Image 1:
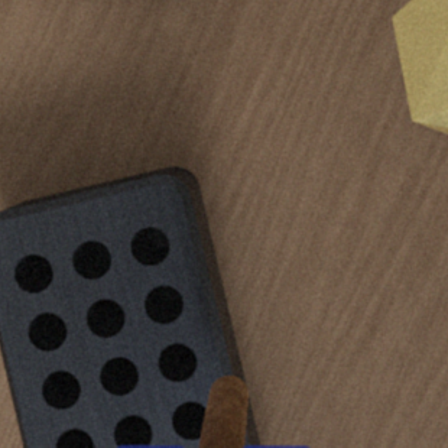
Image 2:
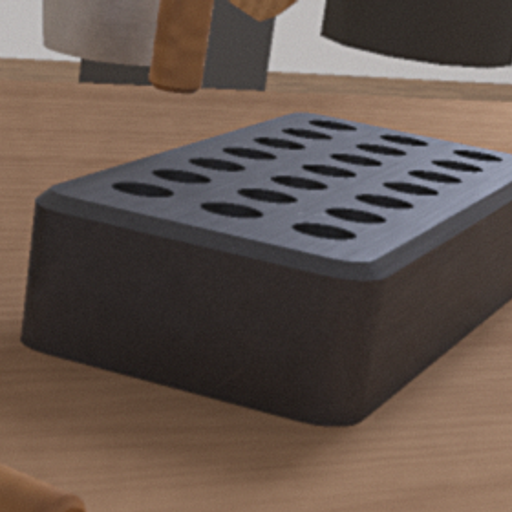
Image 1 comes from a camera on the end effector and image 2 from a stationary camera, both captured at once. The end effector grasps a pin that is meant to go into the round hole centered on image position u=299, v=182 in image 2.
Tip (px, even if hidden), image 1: (229, 392)
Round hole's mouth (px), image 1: (119, 376)
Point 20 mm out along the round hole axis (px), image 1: (92, 424)
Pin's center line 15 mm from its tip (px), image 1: (223, 433)
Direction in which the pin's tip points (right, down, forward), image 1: [0.00, -0.02, 1.00]
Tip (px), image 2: (174, 89)
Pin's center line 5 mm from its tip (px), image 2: (179, 50)
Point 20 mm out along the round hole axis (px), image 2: (325, 17)
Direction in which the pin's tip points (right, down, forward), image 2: [-0.15, 0.94, 0.32]
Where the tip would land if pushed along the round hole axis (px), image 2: (166, 145)
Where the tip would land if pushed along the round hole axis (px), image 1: (231, 377)
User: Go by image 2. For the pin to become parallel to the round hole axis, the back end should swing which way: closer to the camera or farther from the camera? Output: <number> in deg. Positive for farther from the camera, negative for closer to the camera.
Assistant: -1
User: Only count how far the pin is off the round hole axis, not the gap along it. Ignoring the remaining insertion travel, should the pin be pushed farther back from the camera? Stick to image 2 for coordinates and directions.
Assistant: No.
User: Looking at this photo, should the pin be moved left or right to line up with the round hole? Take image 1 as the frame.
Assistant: It should be moved left.
